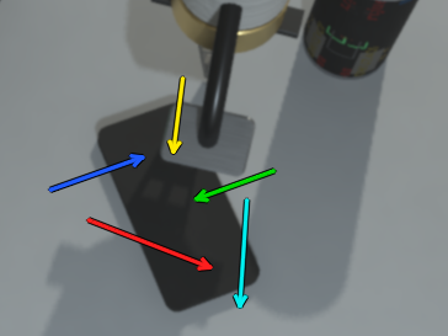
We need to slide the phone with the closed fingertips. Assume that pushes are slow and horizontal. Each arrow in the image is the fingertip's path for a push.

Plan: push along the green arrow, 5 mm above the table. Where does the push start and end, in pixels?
From (273, 170) to (196, 198)

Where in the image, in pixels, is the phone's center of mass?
(176, 204)

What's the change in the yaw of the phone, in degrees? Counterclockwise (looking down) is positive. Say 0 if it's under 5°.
0
